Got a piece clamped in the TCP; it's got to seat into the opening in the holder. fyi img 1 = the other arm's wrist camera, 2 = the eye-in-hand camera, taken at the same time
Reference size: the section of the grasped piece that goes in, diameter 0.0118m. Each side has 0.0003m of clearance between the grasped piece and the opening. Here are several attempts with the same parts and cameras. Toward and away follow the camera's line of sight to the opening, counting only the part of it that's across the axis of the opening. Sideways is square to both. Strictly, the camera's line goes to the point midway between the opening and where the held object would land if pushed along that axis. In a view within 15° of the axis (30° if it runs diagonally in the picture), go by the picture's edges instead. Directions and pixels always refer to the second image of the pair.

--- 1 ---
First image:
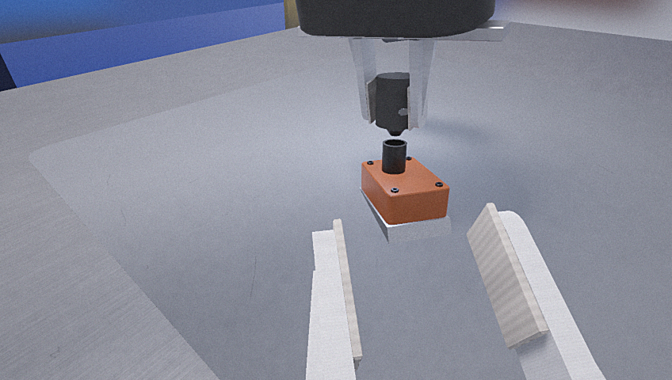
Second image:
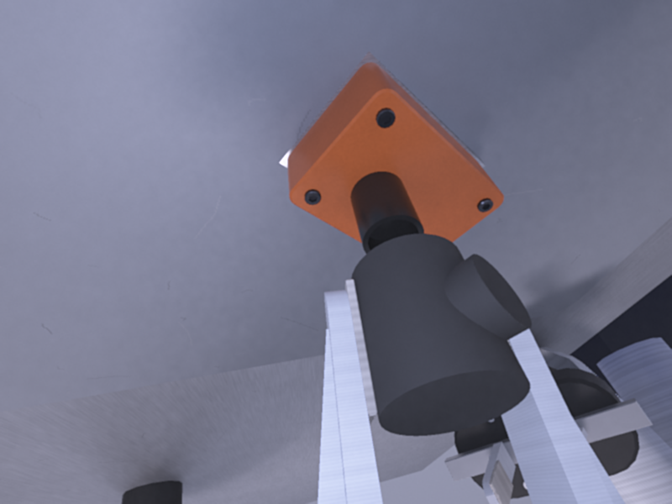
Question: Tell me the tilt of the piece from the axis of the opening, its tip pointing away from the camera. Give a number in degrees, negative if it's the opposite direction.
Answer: 0
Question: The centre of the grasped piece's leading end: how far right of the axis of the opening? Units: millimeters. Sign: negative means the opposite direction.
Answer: 0.0
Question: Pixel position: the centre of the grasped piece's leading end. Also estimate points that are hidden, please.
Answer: (398, 254)
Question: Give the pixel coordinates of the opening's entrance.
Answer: (393, 239)

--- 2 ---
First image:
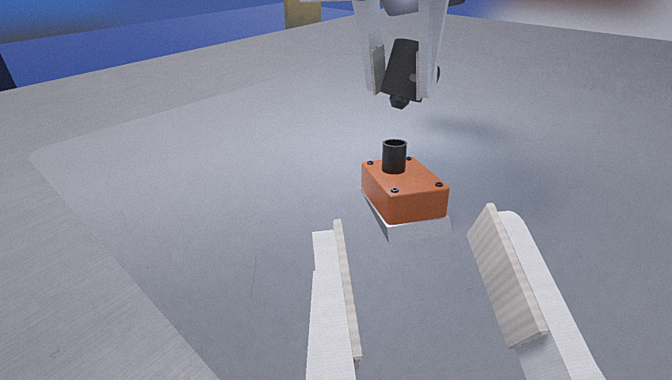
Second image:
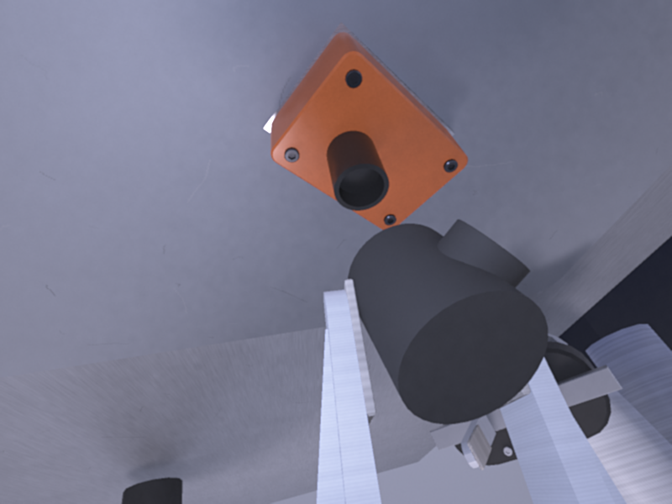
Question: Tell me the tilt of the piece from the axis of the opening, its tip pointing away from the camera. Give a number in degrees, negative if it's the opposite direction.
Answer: 18
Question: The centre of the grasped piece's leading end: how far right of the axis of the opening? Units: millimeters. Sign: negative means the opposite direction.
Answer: 1.2
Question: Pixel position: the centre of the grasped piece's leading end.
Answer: (390, 263)
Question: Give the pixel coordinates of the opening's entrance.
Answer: (361, 188)

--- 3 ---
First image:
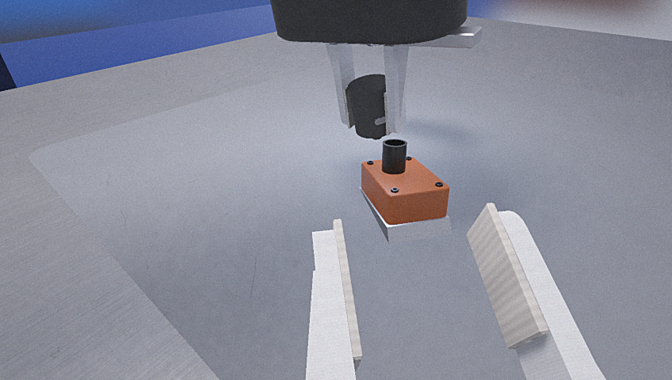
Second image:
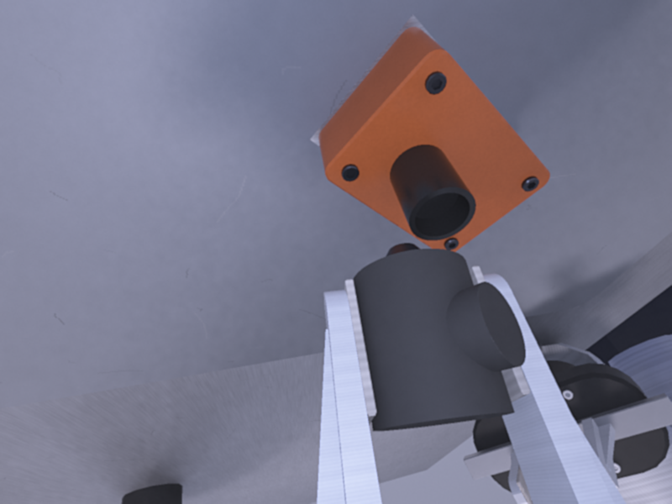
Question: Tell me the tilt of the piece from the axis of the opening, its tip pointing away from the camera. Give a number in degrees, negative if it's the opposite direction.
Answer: -14
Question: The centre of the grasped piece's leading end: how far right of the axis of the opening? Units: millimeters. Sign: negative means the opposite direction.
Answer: -11.0
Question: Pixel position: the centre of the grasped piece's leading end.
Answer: (402, 250)
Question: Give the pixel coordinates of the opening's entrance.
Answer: (442, 215)

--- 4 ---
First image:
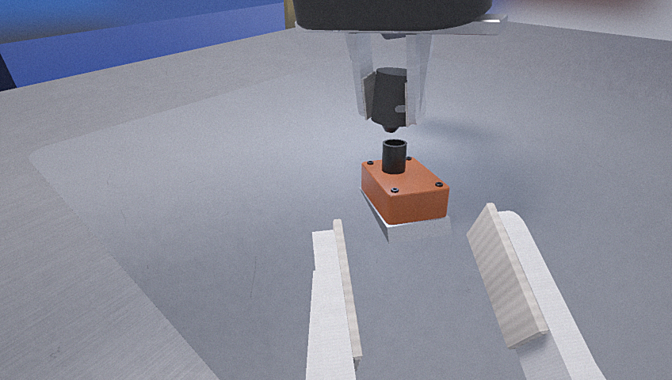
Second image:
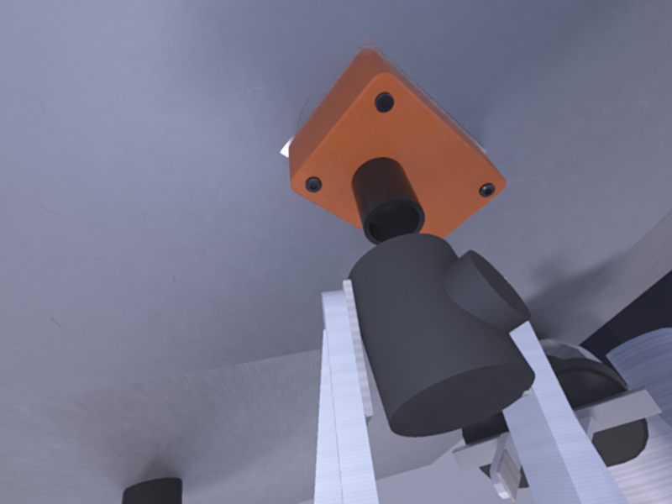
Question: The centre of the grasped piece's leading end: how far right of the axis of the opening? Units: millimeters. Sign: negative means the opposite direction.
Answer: -3.1
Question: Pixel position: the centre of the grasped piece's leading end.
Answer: (391, 255)
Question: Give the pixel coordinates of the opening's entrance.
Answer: (394, 224)
